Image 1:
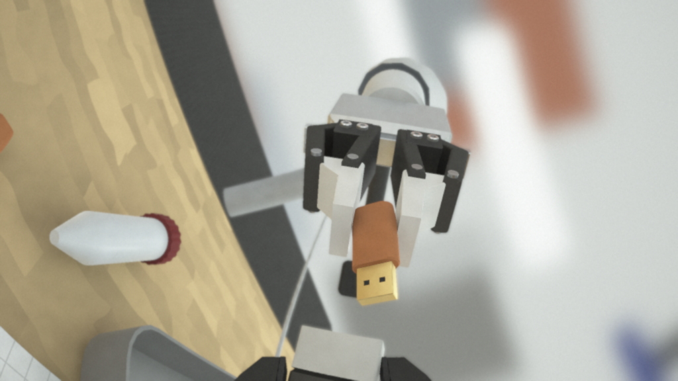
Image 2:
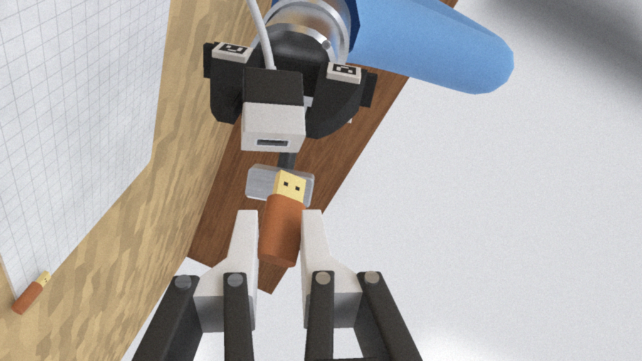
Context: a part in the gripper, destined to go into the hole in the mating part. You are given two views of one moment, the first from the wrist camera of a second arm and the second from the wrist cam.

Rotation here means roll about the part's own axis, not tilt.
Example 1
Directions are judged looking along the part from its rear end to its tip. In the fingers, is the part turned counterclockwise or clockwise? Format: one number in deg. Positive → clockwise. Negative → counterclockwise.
26
